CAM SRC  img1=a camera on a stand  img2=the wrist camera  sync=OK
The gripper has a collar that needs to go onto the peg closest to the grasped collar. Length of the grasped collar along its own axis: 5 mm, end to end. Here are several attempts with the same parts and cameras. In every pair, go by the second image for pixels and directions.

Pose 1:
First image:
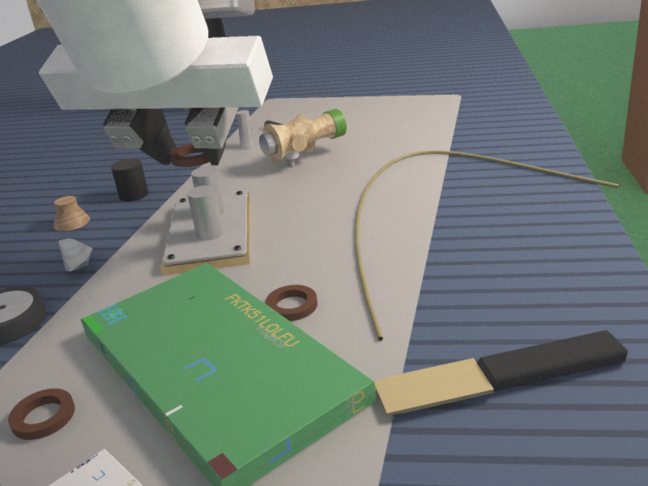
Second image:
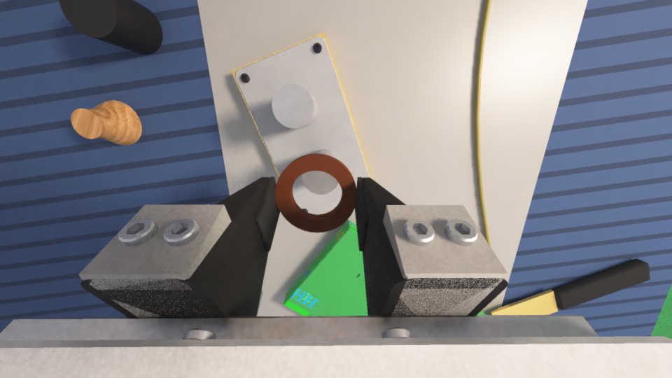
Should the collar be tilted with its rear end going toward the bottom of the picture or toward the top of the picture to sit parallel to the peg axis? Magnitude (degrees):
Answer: 0°

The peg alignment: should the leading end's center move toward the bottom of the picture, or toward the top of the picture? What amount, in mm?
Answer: 0.0 mm

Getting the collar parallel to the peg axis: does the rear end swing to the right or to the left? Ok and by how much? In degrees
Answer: 0°

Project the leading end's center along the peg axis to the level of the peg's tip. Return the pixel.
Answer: (320, 176)

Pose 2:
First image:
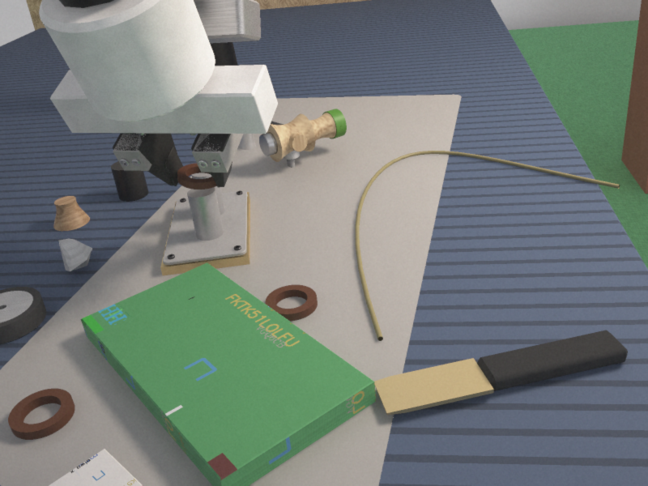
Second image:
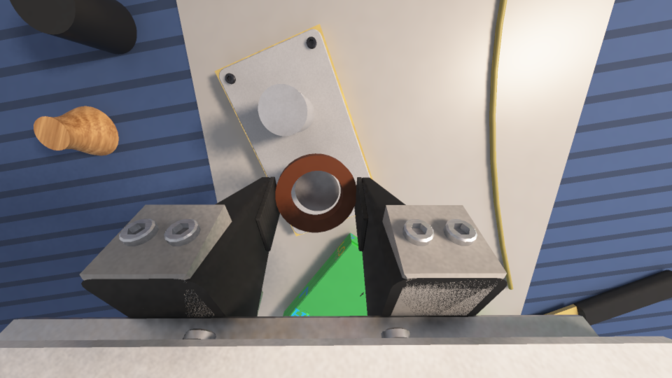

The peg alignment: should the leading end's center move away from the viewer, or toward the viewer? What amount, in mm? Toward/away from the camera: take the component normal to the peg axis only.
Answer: 2.1 mm away

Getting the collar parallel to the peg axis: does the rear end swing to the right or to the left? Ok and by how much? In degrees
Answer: 9° left

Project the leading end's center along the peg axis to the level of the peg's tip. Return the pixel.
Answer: (317, 186)

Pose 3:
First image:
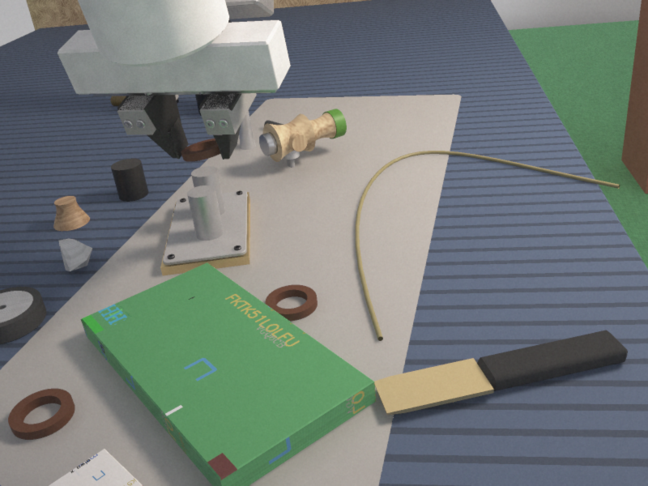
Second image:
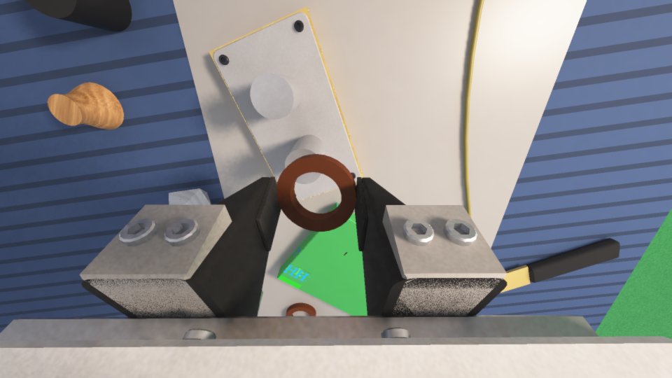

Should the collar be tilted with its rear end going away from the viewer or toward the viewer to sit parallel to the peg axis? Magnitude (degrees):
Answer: 1° away

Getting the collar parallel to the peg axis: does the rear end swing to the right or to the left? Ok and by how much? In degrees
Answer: 9° right

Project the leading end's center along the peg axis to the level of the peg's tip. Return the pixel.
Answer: (321, 167)

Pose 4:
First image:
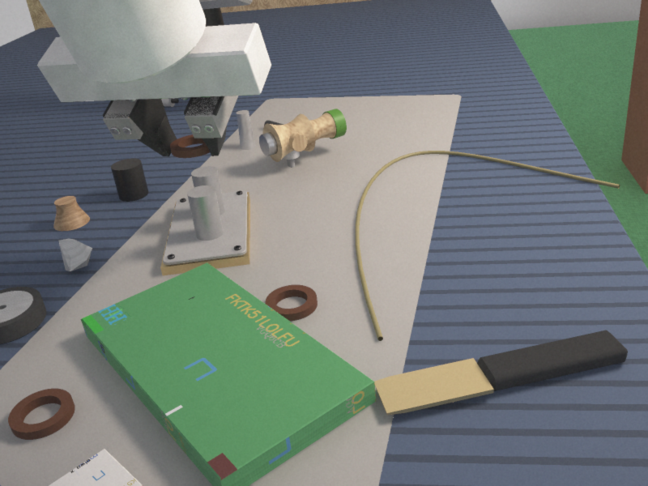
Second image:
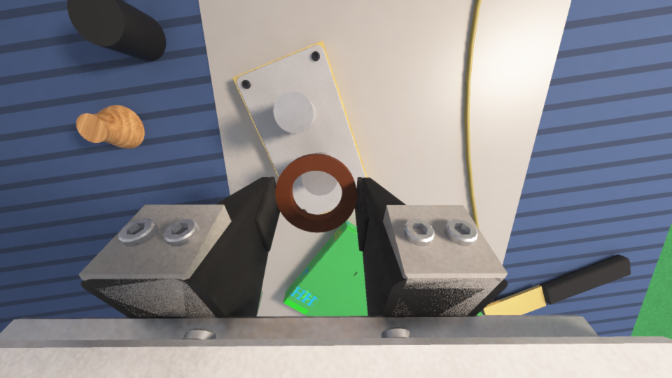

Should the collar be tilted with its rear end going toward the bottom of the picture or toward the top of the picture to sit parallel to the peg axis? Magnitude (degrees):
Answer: 0°

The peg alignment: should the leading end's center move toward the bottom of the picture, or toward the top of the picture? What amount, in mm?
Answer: 2.2 mm down

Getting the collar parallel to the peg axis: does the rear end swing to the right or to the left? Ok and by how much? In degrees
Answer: 1° right

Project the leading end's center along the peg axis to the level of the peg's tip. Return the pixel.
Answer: (320, 174)
